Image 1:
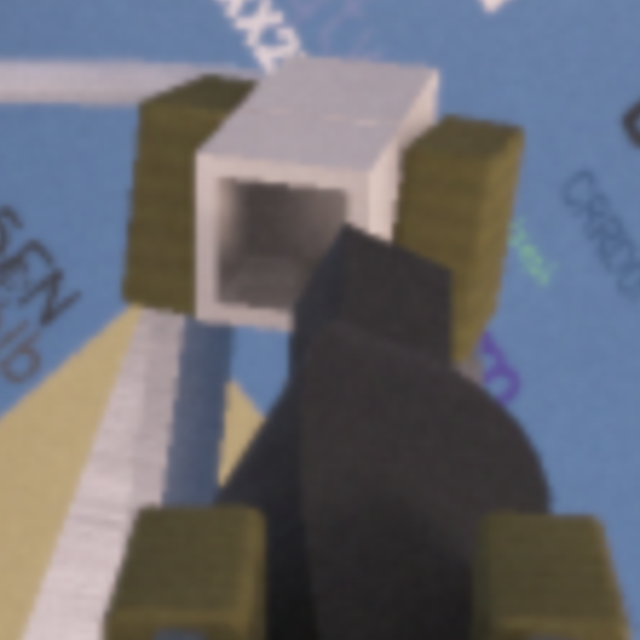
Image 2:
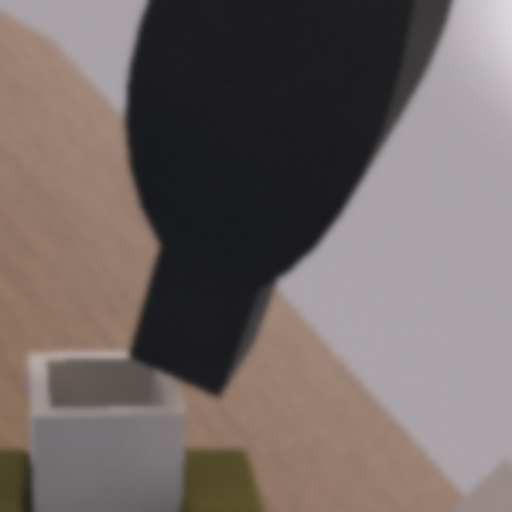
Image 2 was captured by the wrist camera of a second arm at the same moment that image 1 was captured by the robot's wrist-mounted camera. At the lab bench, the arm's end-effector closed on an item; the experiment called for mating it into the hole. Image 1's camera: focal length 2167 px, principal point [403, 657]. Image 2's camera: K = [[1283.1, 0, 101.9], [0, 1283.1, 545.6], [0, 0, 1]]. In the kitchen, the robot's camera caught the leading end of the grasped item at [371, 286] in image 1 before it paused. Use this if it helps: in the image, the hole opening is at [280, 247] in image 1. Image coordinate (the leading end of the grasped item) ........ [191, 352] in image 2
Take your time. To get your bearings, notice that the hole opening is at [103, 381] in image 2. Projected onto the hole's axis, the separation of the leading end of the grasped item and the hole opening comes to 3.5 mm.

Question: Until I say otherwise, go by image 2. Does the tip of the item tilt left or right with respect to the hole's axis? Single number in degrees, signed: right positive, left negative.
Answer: -12
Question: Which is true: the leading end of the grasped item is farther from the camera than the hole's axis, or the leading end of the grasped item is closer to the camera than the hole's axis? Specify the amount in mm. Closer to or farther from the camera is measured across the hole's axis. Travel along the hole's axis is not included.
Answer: 0 mm
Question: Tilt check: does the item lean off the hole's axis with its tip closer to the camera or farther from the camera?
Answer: farther
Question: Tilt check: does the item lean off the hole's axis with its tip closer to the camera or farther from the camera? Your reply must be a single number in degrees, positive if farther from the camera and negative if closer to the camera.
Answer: 16
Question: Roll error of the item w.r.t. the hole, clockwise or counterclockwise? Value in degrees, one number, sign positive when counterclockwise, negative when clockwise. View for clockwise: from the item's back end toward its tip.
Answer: -26
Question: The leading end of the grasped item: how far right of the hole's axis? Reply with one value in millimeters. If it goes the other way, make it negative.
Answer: 8
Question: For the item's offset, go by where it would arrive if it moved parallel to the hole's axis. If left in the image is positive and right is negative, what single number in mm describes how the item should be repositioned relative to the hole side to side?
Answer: +8 mm
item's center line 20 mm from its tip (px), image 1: [367, 446]
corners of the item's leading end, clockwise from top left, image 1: [346, 222], [448, 267], [394, 346], [295, 304]
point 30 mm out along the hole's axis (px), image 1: [186, 381]
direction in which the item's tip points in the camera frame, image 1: [0.00, -0.72, 0.69]
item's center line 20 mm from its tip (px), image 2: [251, 172]
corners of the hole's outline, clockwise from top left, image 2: [46, 359], [154, 357], [165, 405], [49, 408]
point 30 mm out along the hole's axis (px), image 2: [107, 59]
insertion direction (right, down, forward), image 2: [-0.01, 0.84, 0.54]
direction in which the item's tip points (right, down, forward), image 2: [-0.20, 0.65, 0.74]
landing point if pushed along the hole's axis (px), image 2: [189, 385]
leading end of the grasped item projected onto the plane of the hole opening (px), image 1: [378, 272]
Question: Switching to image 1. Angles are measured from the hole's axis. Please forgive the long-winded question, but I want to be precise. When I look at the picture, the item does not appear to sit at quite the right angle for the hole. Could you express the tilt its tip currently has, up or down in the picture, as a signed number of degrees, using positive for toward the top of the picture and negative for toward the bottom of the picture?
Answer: +17°
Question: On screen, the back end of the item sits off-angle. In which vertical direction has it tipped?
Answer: Down
